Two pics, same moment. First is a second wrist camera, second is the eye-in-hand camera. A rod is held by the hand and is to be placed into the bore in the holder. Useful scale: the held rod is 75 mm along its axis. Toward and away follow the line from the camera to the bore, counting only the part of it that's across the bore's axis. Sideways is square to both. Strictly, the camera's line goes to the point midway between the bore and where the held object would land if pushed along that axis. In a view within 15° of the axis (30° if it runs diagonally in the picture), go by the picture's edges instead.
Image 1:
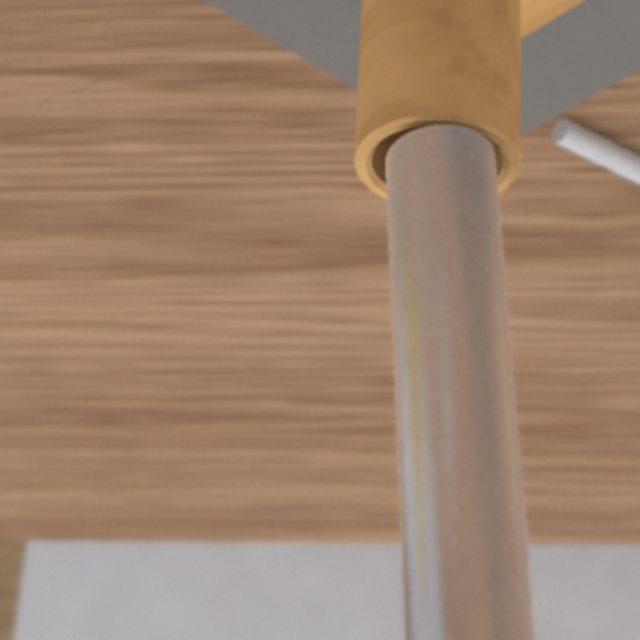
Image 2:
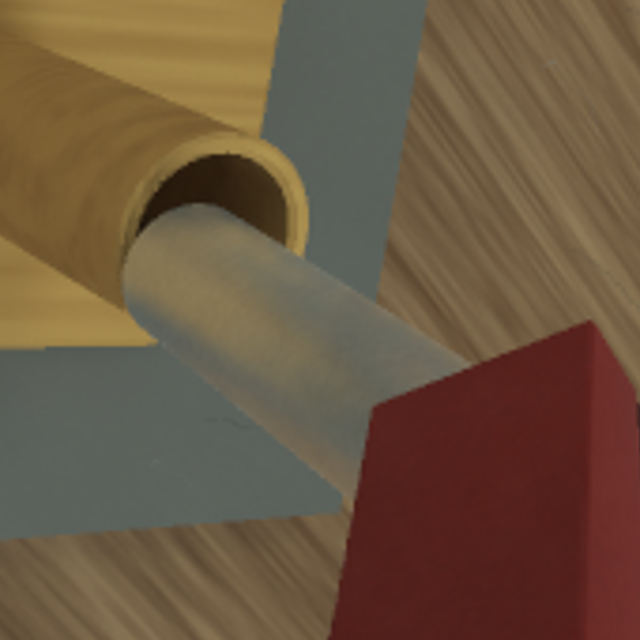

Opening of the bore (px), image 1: x=437, y=167
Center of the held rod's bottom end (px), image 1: x=440, y=160
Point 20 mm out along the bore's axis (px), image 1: x=433, y=336
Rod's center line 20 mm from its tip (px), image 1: x=450, y=325
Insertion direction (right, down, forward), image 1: [0.04, -0.90, 0.43]
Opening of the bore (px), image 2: x=217, y=238
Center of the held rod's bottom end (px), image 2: x=190, y=272
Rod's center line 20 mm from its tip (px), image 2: x=291, y=345
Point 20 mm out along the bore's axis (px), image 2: x=344, y=302
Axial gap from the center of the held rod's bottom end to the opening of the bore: 1.8 mm
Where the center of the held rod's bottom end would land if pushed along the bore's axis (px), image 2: x=180, y=267
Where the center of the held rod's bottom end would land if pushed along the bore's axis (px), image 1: x=440, y=146

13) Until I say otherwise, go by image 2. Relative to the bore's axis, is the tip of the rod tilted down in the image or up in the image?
Up

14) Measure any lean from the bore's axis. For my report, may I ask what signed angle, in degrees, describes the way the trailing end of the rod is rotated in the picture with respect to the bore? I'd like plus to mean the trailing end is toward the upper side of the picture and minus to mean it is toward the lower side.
-3°

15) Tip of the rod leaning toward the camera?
No

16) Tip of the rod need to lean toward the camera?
Yes

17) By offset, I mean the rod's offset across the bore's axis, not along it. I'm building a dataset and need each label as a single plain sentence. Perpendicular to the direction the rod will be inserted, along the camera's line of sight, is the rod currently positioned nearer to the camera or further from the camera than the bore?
It is positioned nearer to the camera.

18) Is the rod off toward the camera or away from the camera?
toward the camera

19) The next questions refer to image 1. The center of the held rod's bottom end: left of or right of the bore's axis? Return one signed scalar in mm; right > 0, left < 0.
0.3
